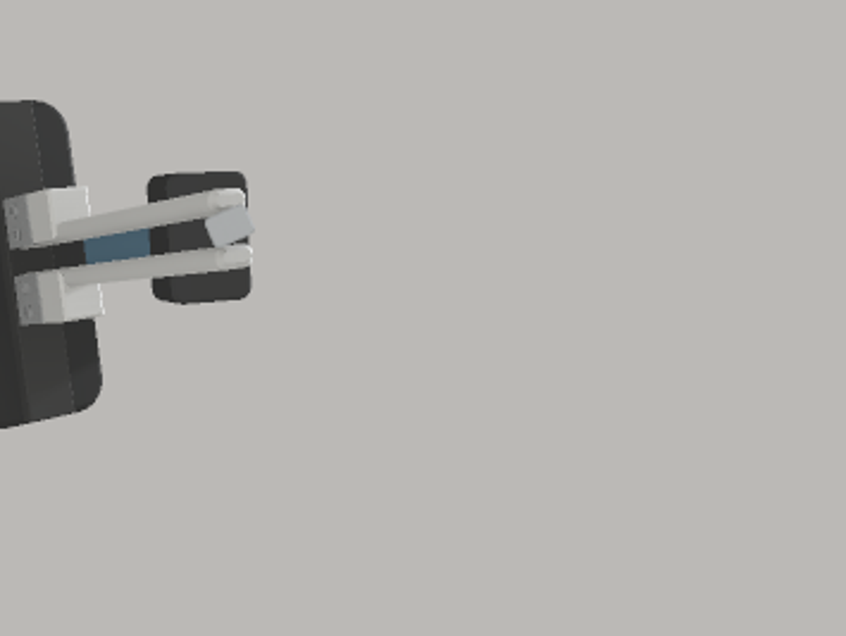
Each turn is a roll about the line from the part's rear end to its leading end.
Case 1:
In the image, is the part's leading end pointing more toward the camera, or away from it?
toward
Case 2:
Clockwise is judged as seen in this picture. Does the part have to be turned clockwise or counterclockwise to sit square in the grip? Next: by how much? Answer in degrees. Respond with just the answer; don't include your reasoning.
16 deg clockwise
